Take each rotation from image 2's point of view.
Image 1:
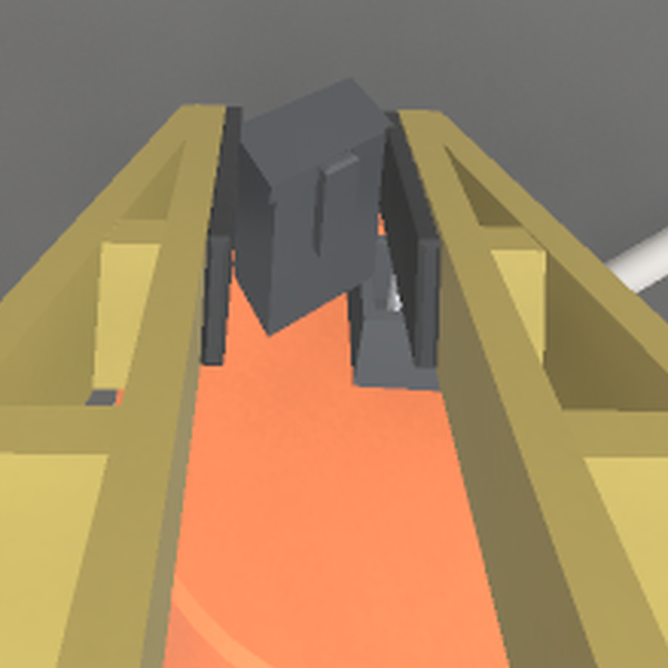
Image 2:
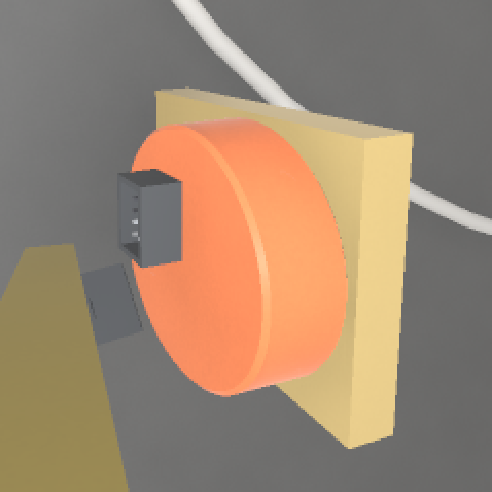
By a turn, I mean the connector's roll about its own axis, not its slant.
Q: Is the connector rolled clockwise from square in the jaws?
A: no
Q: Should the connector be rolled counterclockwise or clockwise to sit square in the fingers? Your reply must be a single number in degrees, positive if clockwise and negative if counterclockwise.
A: 31
